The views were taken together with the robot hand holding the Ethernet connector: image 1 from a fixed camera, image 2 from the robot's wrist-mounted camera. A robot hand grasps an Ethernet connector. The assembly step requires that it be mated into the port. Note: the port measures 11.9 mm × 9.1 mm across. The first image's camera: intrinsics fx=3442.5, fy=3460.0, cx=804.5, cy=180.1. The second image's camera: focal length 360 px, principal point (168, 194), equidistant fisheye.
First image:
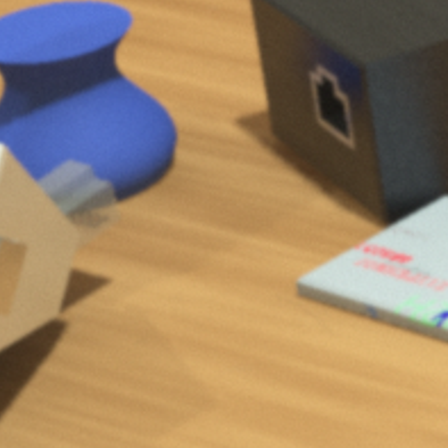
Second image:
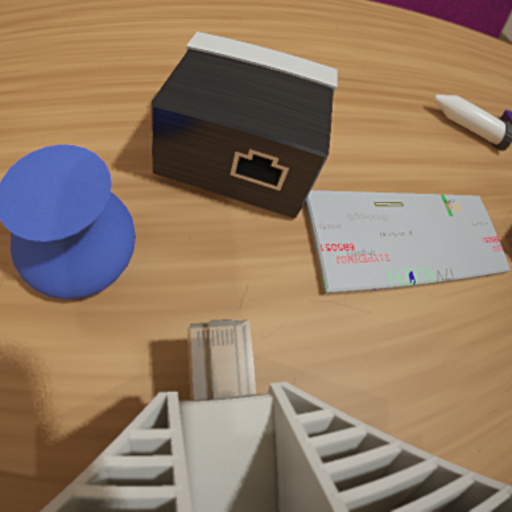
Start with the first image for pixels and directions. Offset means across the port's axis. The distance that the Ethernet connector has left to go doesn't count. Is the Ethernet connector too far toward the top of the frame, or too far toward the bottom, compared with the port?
Too far toward the bottom

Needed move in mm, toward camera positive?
-1 mm

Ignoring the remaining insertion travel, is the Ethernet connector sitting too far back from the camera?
No.

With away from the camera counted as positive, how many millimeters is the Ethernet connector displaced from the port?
-1 mm

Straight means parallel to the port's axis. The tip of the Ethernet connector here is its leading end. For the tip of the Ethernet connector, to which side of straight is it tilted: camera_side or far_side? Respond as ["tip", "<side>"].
["tip", "far_side"]

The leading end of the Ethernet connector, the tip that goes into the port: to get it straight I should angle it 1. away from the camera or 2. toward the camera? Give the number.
2

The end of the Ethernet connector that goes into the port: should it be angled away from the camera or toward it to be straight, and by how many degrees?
Toward the camera, 19°

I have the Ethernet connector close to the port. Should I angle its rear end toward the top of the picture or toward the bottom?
Top

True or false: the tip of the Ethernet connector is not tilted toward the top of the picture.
False

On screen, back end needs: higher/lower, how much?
Higher, 15°
